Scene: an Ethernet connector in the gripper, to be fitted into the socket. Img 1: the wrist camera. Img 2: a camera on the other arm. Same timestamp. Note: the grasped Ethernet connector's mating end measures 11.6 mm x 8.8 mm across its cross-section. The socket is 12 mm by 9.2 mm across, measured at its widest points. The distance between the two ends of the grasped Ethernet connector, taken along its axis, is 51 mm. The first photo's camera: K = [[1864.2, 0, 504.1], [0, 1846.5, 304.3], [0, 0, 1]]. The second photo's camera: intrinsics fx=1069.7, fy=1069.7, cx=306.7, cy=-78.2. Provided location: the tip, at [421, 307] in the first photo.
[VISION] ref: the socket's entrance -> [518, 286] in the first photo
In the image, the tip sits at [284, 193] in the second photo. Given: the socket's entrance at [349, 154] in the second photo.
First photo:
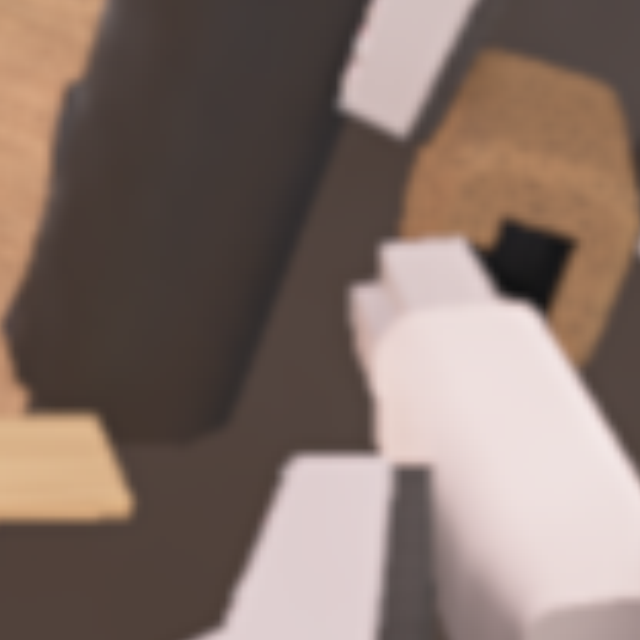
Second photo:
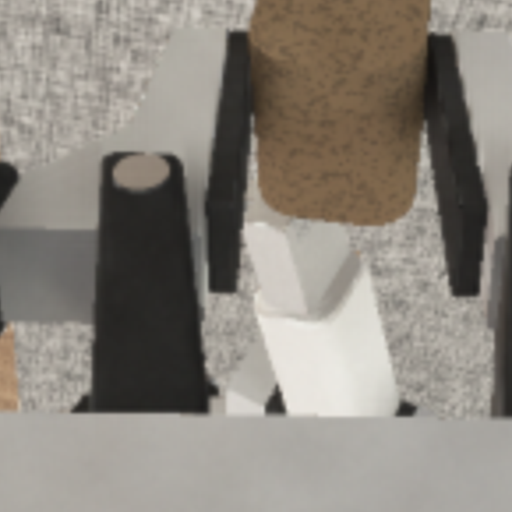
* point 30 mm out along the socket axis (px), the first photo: [522, 471]
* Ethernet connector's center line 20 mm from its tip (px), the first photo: [476, 420]
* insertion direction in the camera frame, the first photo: [0.00, -0.45, 0.89]
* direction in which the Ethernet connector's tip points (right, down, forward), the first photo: [-0.23, -0.41, 0.88]
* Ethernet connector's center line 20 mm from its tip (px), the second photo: [316, 306]
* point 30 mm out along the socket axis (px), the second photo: [348, 306]
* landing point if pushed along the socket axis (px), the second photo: [282, 145]
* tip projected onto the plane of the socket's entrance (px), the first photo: [425, 261]
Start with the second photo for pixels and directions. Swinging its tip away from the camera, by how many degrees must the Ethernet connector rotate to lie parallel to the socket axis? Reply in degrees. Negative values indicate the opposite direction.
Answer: -8
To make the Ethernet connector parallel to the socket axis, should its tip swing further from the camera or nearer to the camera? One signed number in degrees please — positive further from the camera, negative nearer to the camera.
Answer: -8
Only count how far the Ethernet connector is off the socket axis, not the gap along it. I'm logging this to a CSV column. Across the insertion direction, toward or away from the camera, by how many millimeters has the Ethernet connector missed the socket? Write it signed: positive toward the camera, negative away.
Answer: -2
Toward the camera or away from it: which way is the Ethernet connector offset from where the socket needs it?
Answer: Away
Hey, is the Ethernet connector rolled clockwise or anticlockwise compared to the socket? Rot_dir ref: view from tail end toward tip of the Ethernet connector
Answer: anticlockwise
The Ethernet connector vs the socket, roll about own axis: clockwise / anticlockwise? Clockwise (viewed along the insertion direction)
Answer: anticlockwise
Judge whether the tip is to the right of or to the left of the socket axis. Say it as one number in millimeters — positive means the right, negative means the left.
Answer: -8
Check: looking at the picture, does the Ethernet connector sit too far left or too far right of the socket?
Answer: Too far left
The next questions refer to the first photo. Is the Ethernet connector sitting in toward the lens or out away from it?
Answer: in
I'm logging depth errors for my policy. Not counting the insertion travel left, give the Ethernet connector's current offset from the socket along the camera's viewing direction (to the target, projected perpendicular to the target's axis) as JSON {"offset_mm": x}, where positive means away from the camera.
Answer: {"offset_mm": -2}
